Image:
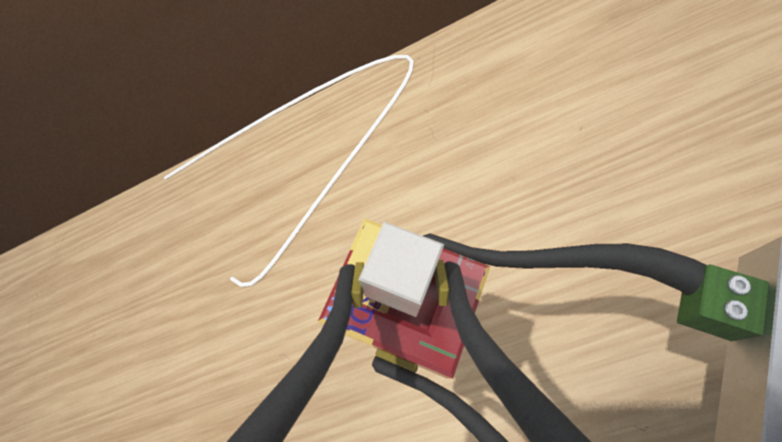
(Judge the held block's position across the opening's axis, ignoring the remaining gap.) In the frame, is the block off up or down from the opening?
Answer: up

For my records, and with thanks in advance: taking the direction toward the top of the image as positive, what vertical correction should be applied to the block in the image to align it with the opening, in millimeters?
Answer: -1.3 mm

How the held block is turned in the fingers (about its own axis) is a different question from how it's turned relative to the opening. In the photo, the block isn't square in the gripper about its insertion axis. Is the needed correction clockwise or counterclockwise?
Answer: Counterclockwise

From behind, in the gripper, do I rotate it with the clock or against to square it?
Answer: against

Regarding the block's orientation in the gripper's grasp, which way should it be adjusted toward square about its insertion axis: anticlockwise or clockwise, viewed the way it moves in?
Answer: Anticlockwise

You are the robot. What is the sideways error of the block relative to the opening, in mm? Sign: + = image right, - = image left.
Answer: -3.7 mm

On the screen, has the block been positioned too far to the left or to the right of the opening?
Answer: It has been positioned too far to the left.

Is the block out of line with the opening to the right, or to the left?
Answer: left
